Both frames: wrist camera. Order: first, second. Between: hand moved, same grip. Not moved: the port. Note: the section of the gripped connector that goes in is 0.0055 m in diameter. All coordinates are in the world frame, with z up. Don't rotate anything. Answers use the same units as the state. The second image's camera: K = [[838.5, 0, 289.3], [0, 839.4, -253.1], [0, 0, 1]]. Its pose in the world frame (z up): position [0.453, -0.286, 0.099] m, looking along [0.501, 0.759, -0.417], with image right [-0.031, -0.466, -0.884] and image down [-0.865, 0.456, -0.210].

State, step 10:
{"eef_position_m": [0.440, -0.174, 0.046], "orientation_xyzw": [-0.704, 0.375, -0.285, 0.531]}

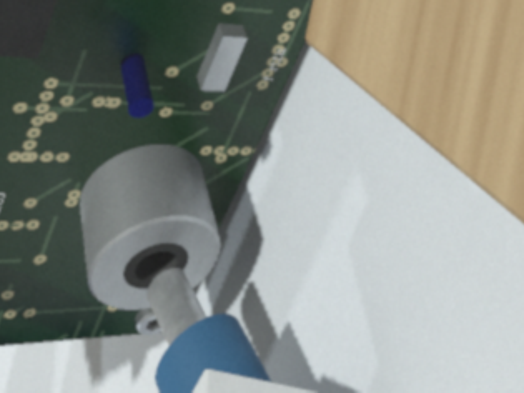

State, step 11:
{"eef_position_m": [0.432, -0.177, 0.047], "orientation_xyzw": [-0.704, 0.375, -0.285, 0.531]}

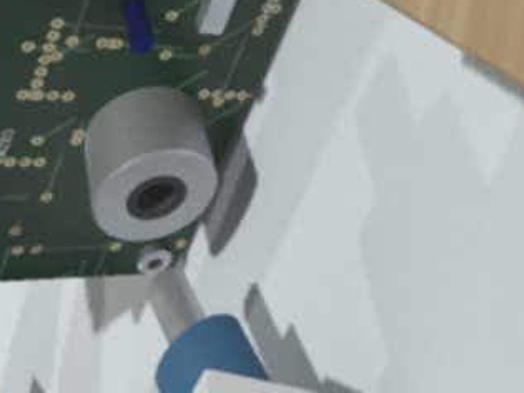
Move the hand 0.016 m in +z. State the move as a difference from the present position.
[0.000, 0.000, 0.016]

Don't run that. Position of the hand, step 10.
[0.440, -0.174, 0.046]

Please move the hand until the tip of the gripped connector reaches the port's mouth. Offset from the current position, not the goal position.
[0.010, 0.005, 0.000]
